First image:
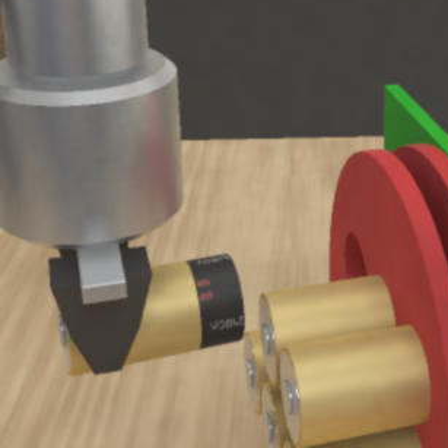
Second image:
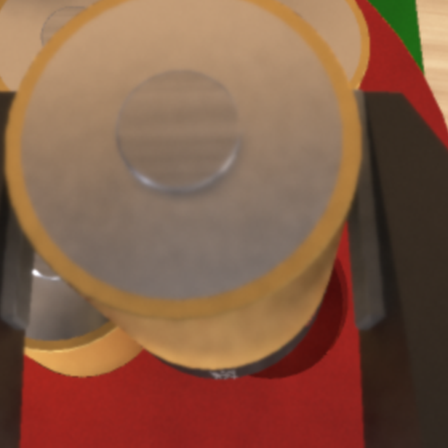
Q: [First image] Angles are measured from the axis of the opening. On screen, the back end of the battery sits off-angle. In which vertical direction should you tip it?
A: Up
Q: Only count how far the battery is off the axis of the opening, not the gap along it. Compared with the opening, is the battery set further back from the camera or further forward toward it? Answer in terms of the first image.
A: Further forward
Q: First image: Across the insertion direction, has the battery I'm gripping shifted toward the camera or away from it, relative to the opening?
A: It has shifted toward the camera.
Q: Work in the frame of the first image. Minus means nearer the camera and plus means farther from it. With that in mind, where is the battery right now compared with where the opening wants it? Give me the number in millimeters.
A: -12.0 mm
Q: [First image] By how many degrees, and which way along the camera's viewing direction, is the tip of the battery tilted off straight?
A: 4° away from the camera
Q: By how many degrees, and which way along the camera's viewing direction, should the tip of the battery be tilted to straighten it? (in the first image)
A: 4° toward the camera
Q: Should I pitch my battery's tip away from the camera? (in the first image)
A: No.
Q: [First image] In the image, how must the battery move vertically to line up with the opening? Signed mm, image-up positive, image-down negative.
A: +1.9 mm
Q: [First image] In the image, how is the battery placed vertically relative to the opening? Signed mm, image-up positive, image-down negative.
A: -1.9 mm
